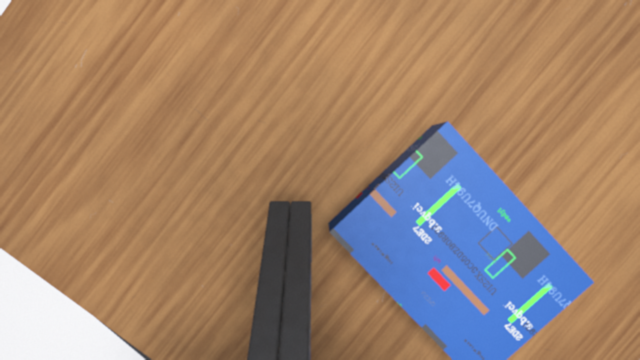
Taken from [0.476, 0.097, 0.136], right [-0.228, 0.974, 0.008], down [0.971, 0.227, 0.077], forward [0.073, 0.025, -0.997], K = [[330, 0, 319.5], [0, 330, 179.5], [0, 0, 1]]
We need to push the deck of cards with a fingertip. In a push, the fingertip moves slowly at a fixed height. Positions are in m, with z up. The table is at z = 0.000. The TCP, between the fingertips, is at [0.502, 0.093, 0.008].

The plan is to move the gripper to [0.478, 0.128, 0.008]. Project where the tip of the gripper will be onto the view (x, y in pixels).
[391, 177]

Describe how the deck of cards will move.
It slides, and turns clockwise by about 20° (seen from above).
